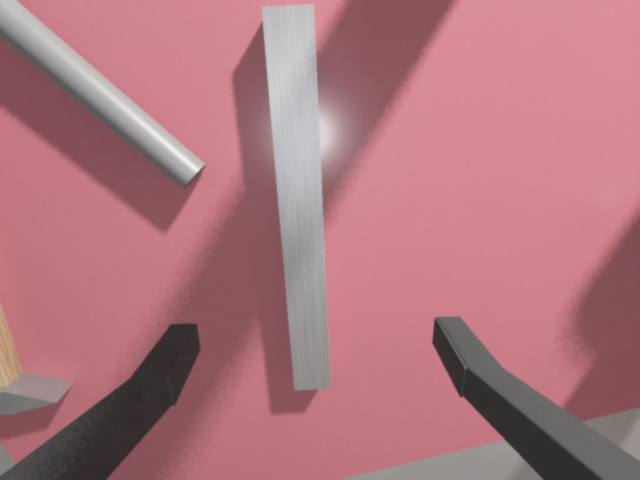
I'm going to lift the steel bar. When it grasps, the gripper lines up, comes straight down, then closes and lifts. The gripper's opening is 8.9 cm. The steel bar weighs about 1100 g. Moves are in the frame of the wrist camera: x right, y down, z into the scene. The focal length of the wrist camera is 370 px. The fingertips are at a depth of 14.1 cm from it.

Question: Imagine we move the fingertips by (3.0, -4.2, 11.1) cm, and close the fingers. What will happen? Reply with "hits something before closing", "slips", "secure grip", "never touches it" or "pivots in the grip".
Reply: hits something before closing

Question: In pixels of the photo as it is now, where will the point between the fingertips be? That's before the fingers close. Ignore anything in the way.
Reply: (362, 229)

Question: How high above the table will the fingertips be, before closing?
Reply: 1.0 cm

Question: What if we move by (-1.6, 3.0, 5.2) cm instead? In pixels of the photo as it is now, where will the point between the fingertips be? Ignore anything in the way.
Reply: (286, 366)

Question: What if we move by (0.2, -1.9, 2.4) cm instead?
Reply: (322, 276)

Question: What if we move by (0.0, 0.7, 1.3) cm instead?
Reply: (316, 342)
